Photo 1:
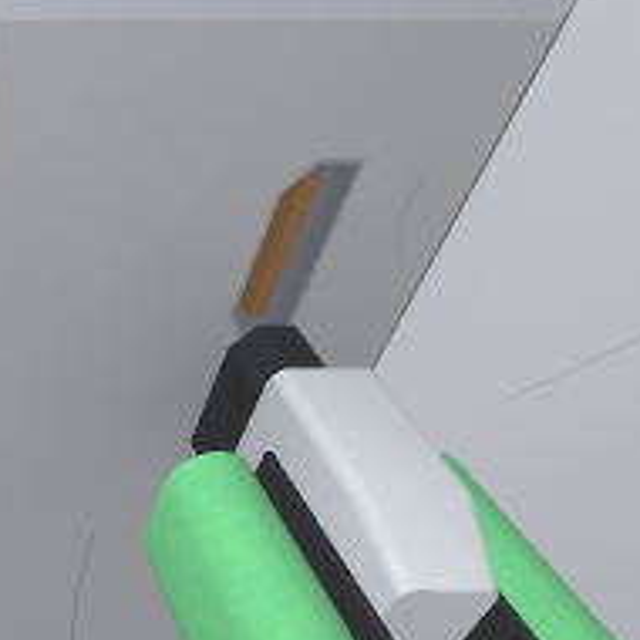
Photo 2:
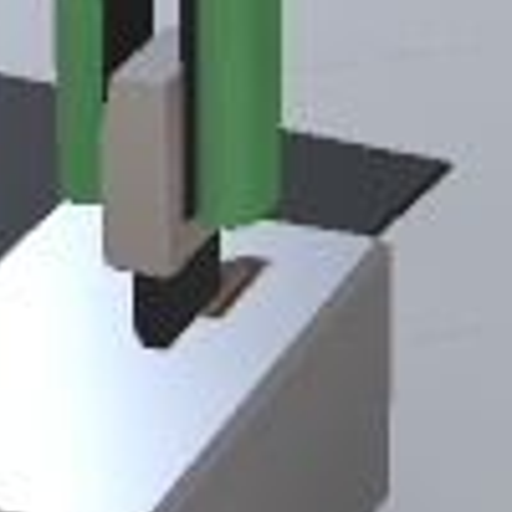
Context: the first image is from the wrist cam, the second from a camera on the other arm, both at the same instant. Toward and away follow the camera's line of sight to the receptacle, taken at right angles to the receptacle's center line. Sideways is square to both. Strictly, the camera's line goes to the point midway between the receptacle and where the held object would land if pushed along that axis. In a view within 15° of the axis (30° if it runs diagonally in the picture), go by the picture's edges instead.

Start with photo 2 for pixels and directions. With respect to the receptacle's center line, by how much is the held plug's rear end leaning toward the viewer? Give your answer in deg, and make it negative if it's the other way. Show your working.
If it were straight, the held plug would be seen about 63° from end-on
It's seen about 63° from end-on
Its rear end leans 63 - 63 = 0°
So: 0
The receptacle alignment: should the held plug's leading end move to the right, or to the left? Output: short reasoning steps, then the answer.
Tip at [174, 318], receptacle at [224, 285]
Gap along the axis ≈ 1.8 mm
Pushed straight in, it lands at [175, 333]
Its miss has a component of 50.5 px to the left
Scale that way ≈ 9.71 px/mm
Offset = 50.5 / 9.71 = 5.2 mm
So: Right
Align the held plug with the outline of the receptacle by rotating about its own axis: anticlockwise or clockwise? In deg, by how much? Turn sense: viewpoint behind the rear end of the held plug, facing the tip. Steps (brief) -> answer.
Across its tip, its midline runs from [154, 314] to [195, 322]
Matched to the receptacle, that would run from [154, 314] to [195, 322]
So it's rolled about 0°
So: 0°
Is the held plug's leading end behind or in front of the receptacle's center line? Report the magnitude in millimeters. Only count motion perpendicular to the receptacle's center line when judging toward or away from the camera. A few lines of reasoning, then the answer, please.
Photo 2: tip at [174, 318], receptacle at [224, 285]
Photo 1: tip at [233, 395], receptacle at [287, 256]
Let g be the gap along the axis, d the offset away from photo 2's camera, and s the offset to the right in photo 2
s ≈ -5.2 mm
In photo 2 it looks -3.2 mm out along the axis: 0.89 g + 0.45 d = -3.2
In photo 1 it looks 6.7 mm out along the axis: 0.62 g - 0.71 d + 0.34 s = 6.7
Solving: g = 1.7 mm, d = -10.5 mm
So: In front, 10.5 mm
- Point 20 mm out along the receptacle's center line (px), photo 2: [220, 107]
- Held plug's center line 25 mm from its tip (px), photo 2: [167, 87]
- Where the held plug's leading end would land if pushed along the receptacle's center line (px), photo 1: [226, 383]
